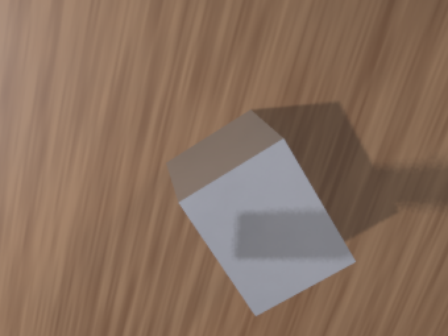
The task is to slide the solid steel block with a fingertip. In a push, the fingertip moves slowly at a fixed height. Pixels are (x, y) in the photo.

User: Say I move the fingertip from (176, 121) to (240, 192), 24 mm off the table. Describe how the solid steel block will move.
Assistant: It slides along with almost no turn.
